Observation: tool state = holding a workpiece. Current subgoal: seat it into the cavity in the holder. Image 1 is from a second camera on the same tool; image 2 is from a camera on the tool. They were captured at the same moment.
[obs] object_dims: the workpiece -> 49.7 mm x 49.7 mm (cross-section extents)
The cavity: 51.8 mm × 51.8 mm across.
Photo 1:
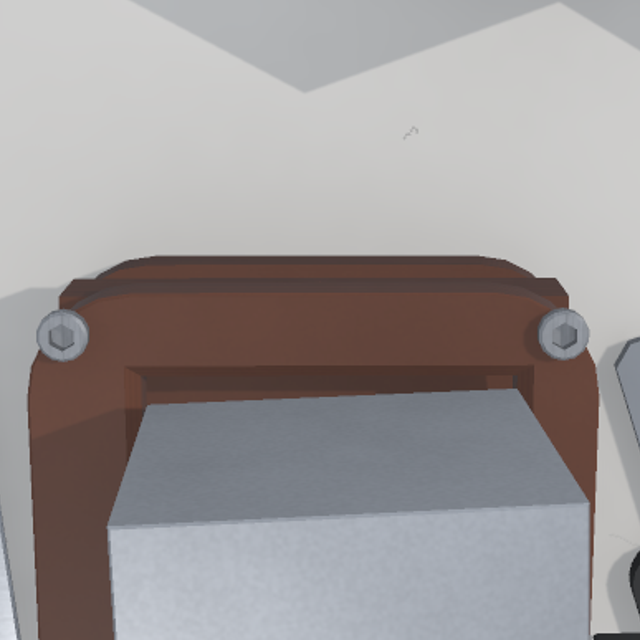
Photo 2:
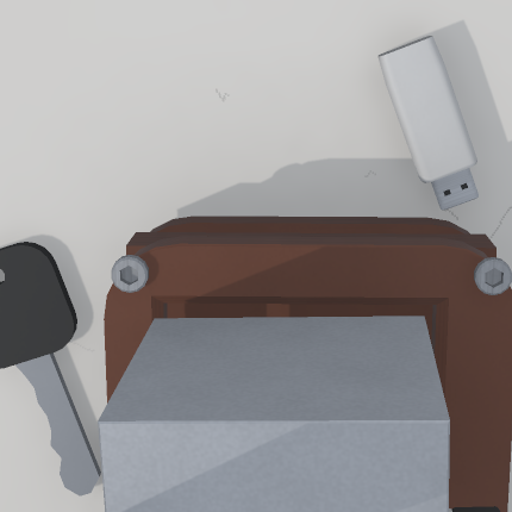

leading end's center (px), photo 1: (339, 570)
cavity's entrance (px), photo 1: (330, 557)
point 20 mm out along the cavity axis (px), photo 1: (329, 623)
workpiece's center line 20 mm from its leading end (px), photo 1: (346, 634)
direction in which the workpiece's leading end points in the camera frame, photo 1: [-0.06, -0.17, 0.98]
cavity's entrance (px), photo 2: (298, 435)
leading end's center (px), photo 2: (292, 440)
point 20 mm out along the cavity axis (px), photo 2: (298, 483)
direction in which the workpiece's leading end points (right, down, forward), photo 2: [0.05, -0.25, 0.97]
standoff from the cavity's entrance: 3.3 mm
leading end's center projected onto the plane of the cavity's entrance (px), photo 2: (292, 433)
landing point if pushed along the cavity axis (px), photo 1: (339, 560)
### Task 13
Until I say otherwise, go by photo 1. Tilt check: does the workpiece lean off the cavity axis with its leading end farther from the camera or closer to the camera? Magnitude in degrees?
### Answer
farther, 1.5°
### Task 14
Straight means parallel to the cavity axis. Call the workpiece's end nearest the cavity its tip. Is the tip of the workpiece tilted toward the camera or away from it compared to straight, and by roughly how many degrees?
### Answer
Away from the camera, 1.5°
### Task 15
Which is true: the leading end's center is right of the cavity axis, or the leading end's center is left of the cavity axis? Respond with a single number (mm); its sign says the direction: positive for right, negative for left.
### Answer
1.3
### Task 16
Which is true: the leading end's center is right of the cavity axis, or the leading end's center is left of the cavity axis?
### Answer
right
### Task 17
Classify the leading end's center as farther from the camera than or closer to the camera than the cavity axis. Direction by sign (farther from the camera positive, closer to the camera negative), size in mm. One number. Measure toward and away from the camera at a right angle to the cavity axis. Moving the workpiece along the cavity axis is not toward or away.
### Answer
0.4
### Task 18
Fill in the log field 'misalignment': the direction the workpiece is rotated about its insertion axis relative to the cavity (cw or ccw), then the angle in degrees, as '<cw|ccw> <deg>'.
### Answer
ccw 1.7
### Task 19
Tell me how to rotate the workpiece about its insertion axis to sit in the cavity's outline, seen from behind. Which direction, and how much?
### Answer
Clockwise, 1.7 degrees
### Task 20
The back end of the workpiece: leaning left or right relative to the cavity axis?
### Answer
right
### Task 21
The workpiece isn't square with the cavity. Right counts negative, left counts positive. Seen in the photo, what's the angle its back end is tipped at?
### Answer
-2.2°
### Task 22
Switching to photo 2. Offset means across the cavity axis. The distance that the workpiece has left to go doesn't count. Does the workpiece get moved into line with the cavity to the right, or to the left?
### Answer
right
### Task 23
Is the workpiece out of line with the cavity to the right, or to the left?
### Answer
left
